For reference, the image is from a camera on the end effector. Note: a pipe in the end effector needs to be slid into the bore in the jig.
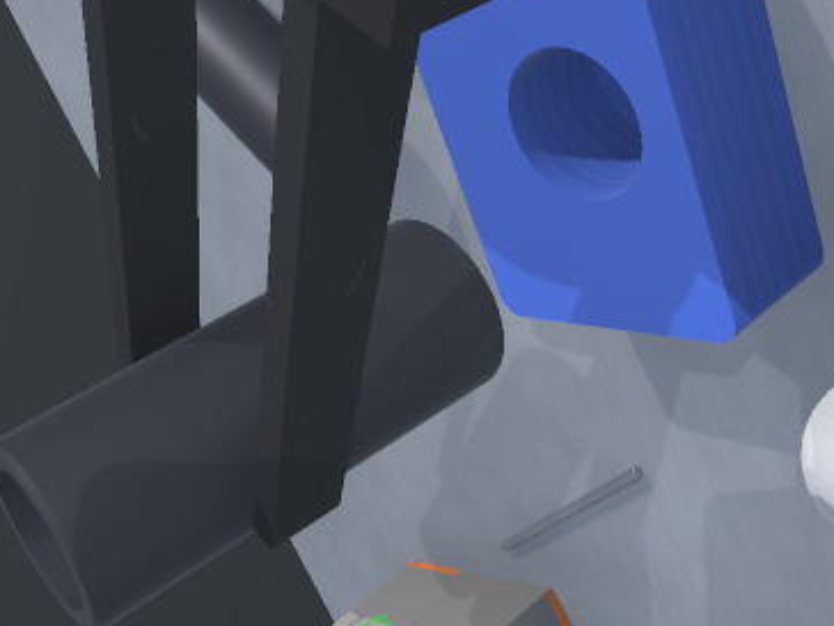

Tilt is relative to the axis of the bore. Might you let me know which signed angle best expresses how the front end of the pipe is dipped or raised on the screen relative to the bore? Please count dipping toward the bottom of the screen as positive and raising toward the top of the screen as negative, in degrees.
+4°

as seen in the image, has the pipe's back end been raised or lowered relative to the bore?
it's been raised.

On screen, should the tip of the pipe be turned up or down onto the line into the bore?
up

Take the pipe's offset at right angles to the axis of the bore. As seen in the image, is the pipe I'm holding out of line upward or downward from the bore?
downward

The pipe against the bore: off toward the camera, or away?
toward the camera

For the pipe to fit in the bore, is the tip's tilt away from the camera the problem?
Yes

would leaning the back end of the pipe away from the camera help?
yes
